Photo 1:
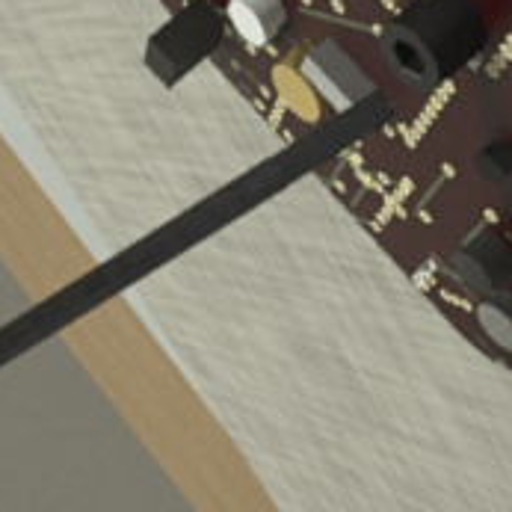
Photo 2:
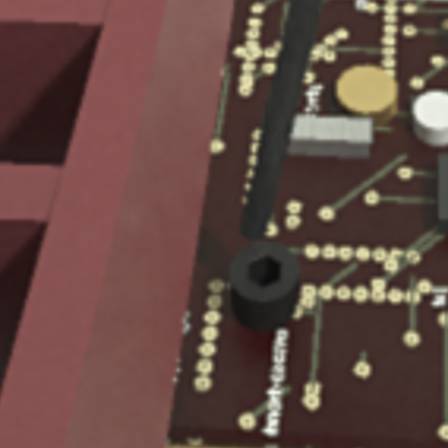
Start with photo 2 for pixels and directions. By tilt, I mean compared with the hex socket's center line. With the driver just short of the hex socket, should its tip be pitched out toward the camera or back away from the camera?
Back away from the camera
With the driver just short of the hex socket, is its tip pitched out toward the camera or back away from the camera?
Out toward the camera
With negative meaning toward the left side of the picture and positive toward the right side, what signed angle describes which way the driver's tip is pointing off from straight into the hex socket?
-12°
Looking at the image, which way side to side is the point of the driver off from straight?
Left
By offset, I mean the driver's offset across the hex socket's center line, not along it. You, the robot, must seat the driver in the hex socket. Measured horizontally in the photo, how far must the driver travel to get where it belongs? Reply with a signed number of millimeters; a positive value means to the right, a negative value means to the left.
+1.1 mm
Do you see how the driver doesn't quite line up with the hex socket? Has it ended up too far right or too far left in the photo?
It's ended up too far left.
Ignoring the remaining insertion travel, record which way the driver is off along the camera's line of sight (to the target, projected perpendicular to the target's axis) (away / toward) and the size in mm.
Away, 2.6 mm
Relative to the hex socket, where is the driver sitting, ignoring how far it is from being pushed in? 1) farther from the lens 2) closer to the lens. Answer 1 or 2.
1
